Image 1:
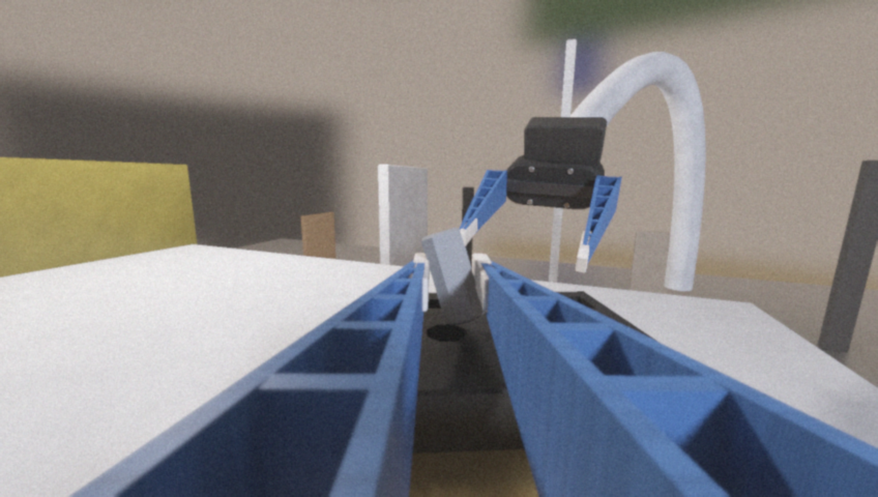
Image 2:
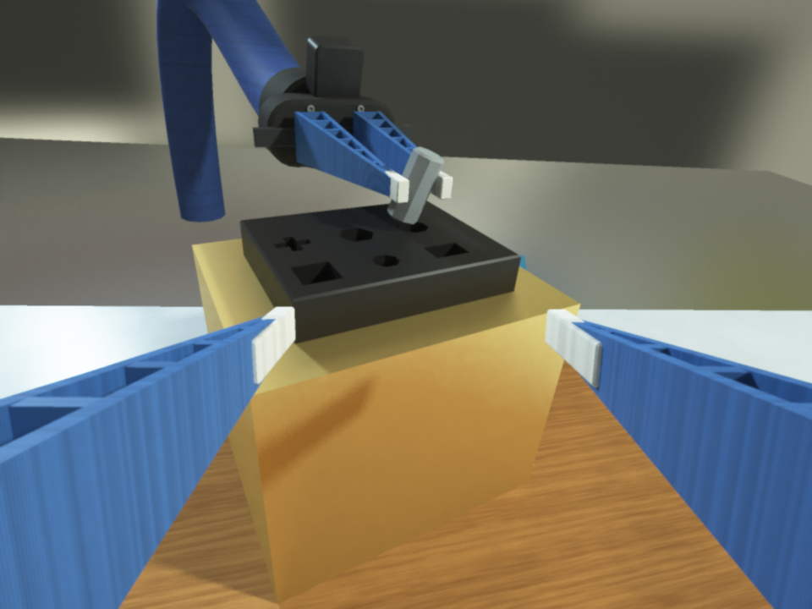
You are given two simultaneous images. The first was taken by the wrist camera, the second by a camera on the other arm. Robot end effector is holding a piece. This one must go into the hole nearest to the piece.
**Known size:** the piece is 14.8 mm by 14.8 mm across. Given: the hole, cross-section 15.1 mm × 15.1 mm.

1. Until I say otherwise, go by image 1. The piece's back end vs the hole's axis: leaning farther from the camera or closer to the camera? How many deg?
8.3° farther

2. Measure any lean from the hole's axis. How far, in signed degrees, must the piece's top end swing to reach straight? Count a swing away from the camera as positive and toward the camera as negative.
-8.3°

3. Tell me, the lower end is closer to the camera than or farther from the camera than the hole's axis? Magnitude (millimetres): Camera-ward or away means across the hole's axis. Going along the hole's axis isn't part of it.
0.7 mm farther

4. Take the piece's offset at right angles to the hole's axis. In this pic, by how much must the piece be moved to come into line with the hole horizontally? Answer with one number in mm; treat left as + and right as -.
+7.0 mm

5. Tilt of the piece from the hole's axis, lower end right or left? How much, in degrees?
17.8° right
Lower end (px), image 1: [465, 318]
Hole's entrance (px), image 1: [446, 332]
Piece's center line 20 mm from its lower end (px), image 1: [450, 268]
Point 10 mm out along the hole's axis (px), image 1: [447, 307]
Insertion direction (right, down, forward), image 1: [-0.01, 0.98, 0.20]
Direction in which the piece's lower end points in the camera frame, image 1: [0.29, 0.96, 0.03]
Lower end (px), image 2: [401, 217]
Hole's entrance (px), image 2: [412, 226]
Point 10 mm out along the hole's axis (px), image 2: [414, 207]
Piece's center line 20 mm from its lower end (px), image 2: [417, 181]
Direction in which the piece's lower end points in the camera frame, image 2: [-0.39, 0.79, 0.47]
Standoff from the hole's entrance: 5.5 mm
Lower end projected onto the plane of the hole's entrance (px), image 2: [400, 228]
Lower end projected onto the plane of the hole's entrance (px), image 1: [465, 332]

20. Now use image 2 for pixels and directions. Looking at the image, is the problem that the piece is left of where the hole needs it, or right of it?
It's left of it.

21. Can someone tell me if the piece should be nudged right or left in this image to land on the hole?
It should be nudged right.
